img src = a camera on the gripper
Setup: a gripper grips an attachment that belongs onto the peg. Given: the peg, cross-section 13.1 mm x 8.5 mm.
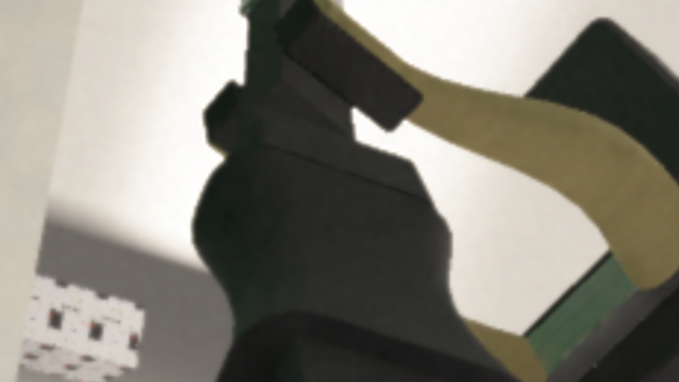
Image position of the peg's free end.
(298, 134)

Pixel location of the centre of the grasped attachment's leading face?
(309, 194)

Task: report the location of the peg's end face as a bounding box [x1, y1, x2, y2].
[238, 77, 358, 189]

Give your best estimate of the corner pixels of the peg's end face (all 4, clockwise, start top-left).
(281, 77), (358, 142), (314, 189), (238, 127)

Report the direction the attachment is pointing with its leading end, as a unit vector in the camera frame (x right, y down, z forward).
[-0.08, -0.48, 0.87]

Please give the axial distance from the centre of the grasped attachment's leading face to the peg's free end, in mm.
27

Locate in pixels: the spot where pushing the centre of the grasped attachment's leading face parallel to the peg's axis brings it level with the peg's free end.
(305, 126)

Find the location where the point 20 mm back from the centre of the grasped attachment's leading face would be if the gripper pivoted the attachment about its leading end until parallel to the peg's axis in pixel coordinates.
(313, 260)

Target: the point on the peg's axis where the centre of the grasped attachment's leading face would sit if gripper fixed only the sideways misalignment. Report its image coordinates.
(301, 204)

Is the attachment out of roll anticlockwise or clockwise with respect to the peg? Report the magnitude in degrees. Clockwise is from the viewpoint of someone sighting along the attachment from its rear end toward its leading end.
19° anticlockwise

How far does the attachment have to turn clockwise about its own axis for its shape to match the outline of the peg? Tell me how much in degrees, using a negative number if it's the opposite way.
+19

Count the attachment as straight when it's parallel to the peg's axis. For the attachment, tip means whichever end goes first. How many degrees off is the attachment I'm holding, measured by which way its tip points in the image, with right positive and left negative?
-5°

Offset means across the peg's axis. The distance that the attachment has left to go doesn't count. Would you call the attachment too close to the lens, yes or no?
Yes

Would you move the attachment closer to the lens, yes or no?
No

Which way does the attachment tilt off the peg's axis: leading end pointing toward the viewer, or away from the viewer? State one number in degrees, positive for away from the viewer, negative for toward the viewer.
-2

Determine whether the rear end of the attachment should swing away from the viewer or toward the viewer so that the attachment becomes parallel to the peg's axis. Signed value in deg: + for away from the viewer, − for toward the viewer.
-2

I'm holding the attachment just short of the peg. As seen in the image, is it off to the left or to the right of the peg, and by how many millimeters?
To the right, 1 mm

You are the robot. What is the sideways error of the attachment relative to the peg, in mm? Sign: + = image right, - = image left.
+1 mm
